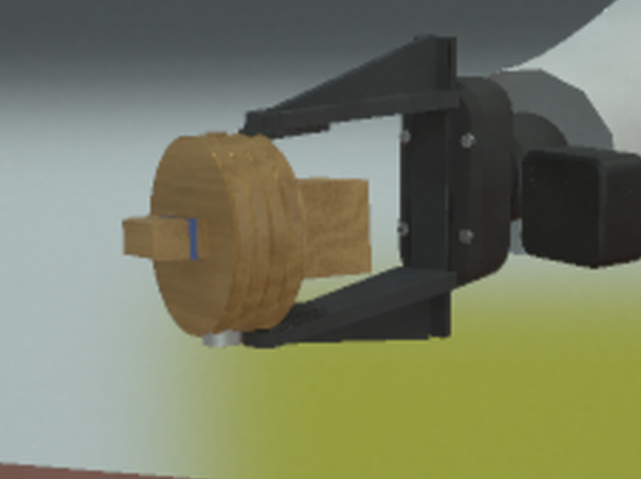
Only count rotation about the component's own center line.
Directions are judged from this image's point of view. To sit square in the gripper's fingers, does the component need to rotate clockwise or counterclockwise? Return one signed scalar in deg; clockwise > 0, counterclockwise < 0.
6
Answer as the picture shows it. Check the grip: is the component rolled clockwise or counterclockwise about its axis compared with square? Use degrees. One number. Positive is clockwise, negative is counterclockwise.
-6
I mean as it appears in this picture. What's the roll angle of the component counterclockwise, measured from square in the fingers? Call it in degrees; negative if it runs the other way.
6
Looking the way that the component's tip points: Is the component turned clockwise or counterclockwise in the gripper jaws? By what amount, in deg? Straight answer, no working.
clockwise, 6°
